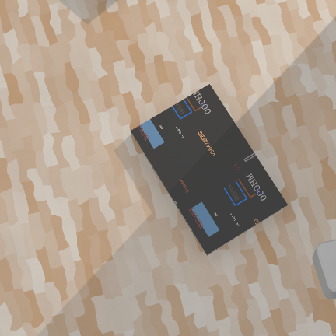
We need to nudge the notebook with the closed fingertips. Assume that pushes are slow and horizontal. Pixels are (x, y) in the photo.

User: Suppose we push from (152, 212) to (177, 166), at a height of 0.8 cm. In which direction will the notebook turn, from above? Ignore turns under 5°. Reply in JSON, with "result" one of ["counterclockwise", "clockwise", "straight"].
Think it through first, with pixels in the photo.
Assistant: In the photo, it goes mostly up.
The center of mass is at (208, 168).
The push's line passes left of the center of mass.
Pushing up, left of the center of mass, turns it clockwise.
Answer: {"result": "clockwise"}
